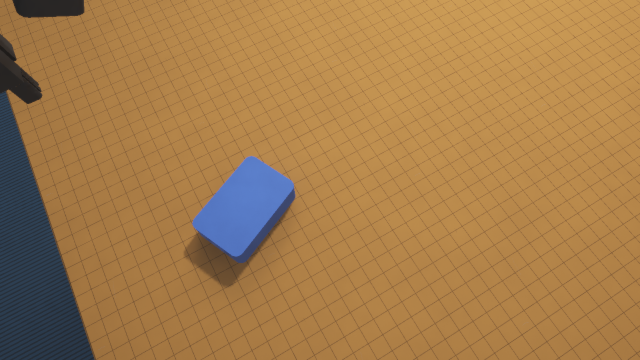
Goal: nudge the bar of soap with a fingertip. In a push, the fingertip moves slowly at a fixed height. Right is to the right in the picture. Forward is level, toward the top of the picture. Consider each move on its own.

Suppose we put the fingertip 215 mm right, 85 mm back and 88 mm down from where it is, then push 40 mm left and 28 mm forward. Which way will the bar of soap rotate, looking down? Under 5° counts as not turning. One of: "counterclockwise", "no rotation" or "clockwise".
counterclockwise

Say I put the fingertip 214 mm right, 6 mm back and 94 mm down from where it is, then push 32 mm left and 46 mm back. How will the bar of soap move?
It slides along with almost no turn.

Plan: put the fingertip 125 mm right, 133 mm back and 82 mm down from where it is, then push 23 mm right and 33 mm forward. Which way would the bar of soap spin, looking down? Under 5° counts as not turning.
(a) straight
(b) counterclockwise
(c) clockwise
a

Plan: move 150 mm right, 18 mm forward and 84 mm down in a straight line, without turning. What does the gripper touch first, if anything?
Nothing

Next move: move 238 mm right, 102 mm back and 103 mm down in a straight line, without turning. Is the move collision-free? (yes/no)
no

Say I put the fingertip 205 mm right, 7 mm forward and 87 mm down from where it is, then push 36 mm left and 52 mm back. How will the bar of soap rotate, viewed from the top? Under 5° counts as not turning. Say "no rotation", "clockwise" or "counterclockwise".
counterclockwise
